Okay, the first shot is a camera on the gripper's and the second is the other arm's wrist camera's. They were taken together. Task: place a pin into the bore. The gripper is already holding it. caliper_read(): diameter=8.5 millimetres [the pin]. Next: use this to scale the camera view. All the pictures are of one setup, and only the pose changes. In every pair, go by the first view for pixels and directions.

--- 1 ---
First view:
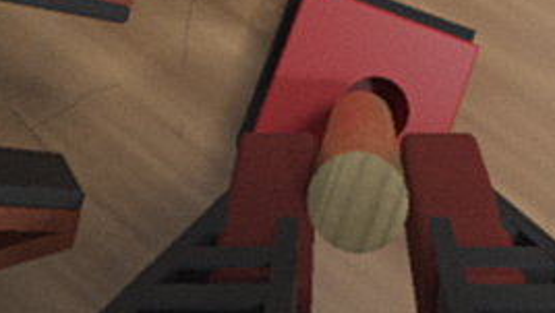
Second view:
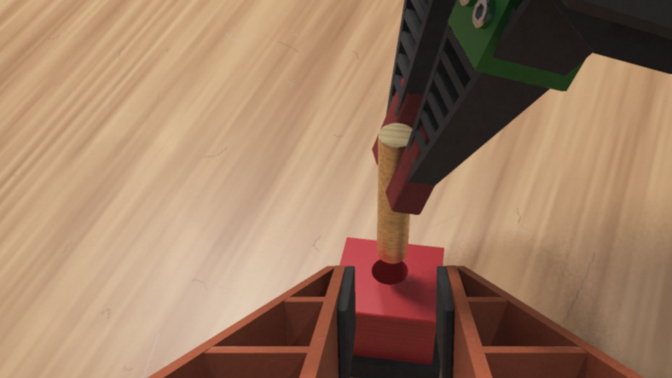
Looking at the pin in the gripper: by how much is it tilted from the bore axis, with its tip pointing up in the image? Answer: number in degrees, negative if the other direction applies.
0
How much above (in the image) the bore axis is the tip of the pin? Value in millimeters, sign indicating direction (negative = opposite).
0.0
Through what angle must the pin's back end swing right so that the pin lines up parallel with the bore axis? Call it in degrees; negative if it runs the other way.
+3

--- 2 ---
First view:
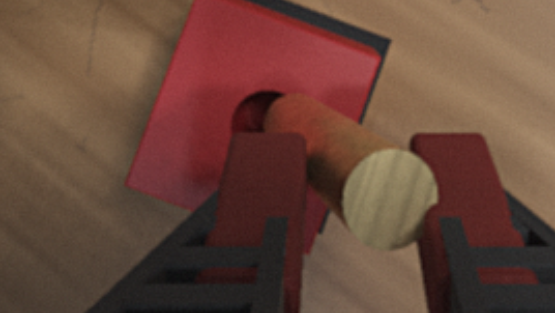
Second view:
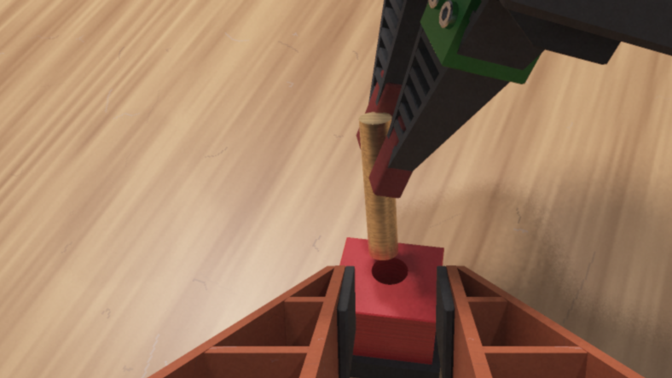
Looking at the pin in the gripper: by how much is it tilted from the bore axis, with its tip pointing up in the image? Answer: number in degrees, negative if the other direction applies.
0
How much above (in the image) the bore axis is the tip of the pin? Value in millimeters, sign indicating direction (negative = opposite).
+1.0
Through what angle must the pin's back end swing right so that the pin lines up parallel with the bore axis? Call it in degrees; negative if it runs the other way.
-14

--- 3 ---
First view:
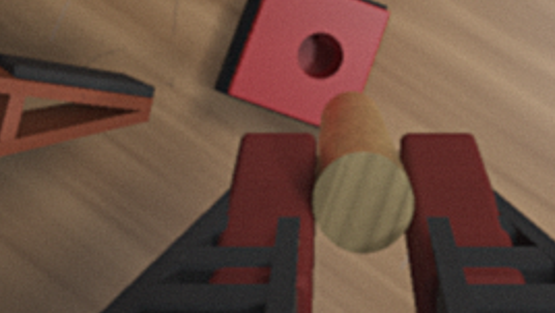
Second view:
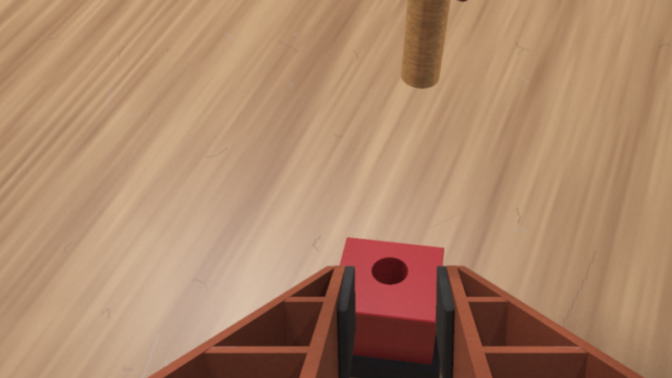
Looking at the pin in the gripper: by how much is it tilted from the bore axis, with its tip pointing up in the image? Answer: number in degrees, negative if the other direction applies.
+1
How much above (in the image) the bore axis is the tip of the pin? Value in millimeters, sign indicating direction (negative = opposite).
-5.2
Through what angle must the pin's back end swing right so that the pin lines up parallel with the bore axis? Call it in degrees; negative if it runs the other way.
+7

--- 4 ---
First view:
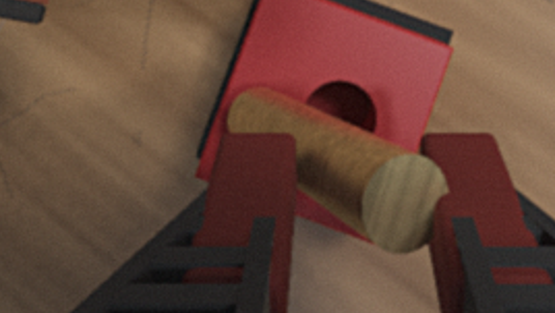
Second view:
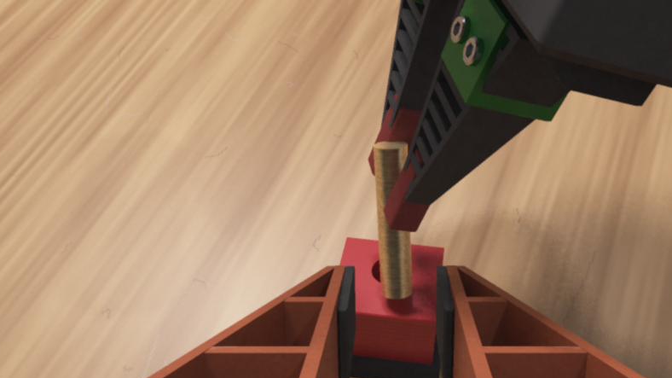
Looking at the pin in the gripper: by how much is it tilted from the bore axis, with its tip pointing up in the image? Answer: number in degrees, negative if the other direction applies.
+2
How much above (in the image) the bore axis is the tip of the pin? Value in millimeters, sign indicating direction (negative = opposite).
+0.5
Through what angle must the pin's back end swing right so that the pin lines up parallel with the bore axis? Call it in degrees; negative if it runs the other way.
-24

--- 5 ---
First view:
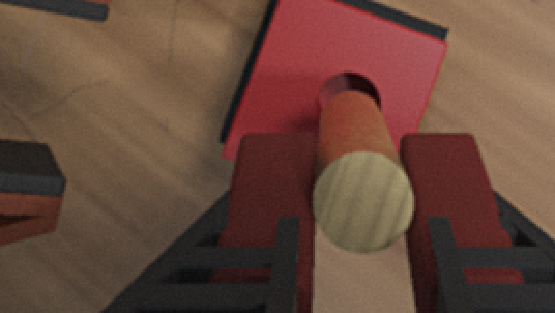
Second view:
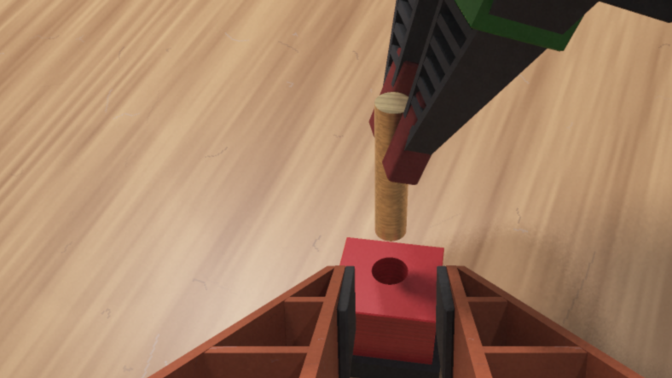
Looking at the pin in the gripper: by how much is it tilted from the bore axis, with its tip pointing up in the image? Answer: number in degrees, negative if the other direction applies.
0
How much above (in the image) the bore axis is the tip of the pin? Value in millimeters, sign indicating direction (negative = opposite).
0.0
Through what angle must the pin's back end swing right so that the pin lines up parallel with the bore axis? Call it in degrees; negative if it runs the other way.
0

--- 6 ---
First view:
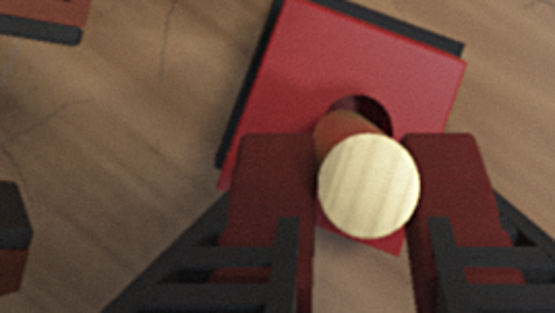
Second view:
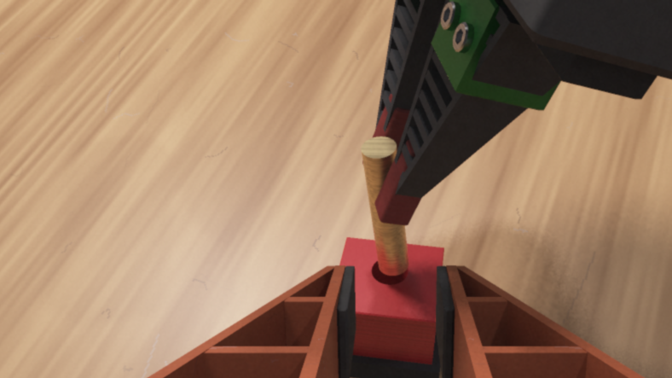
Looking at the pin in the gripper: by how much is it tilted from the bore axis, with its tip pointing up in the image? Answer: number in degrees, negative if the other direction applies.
-6
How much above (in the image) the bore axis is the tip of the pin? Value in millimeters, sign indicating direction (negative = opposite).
-0.6
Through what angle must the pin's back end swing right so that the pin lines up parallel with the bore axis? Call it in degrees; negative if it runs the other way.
-2
